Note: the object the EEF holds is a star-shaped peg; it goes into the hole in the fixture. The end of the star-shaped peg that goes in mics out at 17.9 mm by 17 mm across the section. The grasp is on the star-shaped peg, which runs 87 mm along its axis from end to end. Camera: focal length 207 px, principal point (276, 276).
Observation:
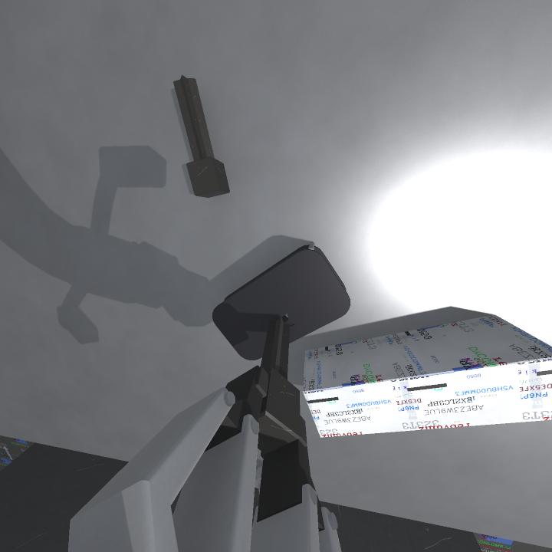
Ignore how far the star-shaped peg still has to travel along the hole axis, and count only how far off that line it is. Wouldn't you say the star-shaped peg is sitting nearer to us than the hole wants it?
No
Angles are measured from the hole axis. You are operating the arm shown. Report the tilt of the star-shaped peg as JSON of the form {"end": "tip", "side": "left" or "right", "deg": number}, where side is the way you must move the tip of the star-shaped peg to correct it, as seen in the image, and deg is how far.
{"end": "tip", "side": "right", "deg": 6}
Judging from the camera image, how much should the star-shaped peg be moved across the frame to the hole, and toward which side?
3 mm toward the right
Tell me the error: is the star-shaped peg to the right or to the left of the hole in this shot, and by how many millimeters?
To the left, 3 millimeters
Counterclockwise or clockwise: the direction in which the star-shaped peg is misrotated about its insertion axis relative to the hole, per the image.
counterclockwise
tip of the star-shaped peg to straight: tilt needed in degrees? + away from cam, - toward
+5°
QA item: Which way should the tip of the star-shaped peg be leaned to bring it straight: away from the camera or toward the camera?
The tip should be leaned 5° away from the camera.
